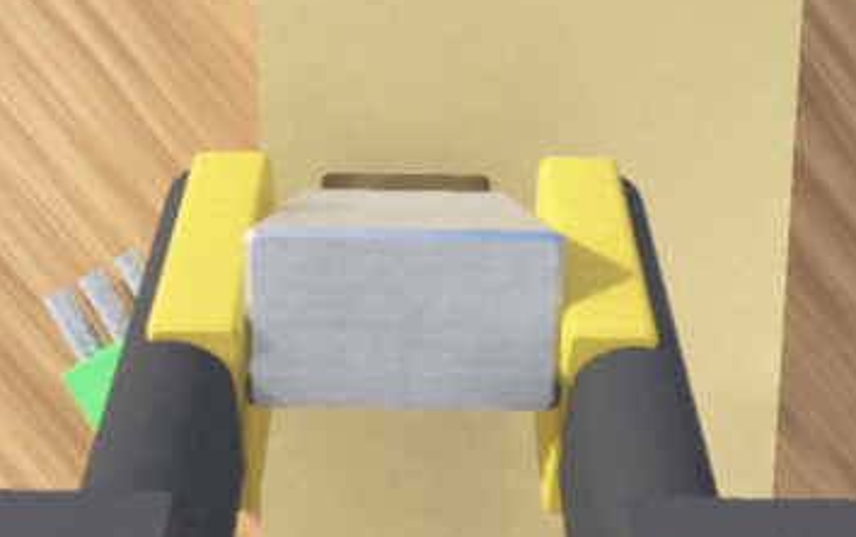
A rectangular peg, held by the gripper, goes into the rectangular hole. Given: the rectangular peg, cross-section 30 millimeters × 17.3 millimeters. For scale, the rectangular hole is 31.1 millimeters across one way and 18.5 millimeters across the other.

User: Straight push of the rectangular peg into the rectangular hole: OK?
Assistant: Yes. It's lined up and straight, so slide it straight in.

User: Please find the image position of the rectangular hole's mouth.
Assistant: (405,224)

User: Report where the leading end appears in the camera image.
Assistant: (404,250)

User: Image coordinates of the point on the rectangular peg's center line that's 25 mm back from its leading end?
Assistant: (404,274)

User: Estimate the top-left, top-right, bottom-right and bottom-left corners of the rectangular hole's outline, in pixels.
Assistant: (320,172), (492,175), (490,276), (320,274)

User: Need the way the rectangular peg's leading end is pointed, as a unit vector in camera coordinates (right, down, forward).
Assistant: [-0.01, -0.14, 0.99]

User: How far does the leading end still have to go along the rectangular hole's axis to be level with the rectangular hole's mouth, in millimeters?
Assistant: Hard to tell from nearly end-on: probably 39 to 61 mm. A side view would help.

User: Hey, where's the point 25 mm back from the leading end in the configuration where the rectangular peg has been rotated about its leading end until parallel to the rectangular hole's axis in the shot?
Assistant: (403,273)

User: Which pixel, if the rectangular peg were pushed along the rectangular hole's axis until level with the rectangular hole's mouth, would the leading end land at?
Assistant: (405,223)
